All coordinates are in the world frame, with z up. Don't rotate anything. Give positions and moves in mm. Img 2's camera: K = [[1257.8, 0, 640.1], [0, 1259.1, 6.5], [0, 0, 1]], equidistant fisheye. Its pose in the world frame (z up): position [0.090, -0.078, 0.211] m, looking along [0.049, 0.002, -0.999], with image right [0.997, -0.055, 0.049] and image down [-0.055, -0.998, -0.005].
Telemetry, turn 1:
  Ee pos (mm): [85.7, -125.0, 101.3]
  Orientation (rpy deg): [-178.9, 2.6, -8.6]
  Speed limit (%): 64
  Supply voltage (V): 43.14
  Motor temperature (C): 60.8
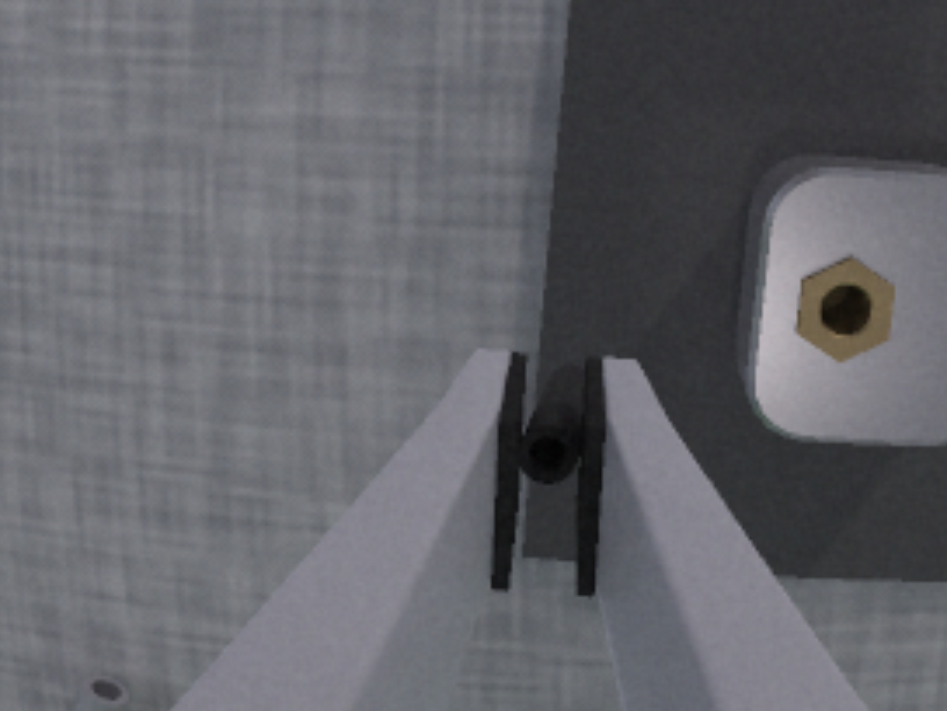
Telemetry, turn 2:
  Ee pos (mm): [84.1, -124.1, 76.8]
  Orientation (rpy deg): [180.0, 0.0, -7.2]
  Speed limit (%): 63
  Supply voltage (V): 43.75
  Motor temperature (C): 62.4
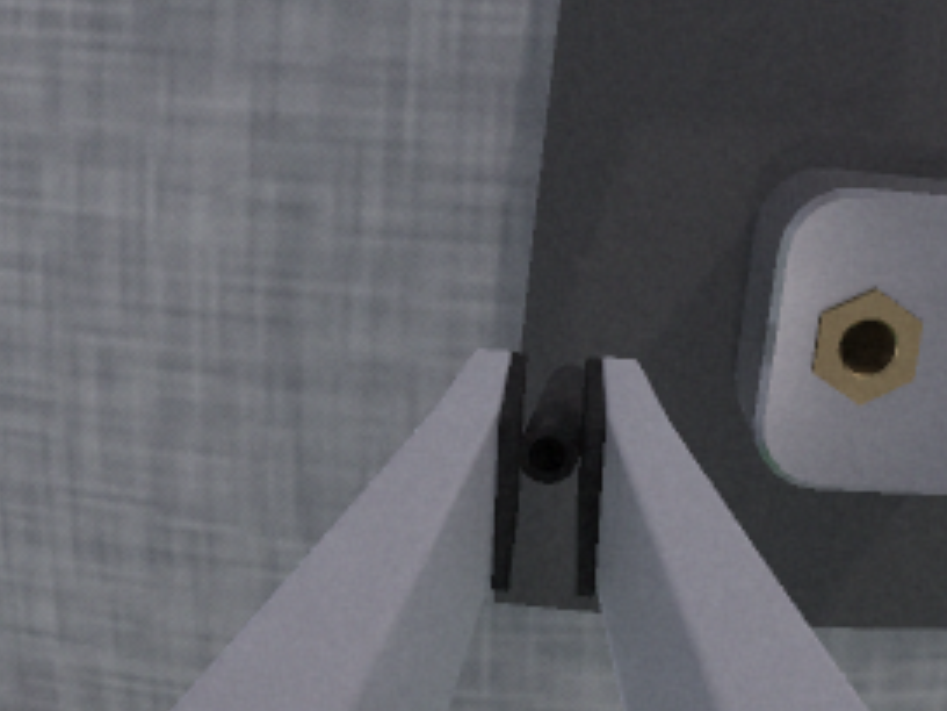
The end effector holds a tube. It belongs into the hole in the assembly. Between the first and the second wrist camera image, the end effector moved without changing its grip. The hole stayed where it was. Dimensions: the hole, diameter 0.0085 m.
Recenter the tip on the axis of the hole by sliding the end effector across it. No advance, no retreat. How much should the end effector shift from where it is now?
[44.3, -0.5, 0.0]
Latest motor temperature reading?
62.4 C
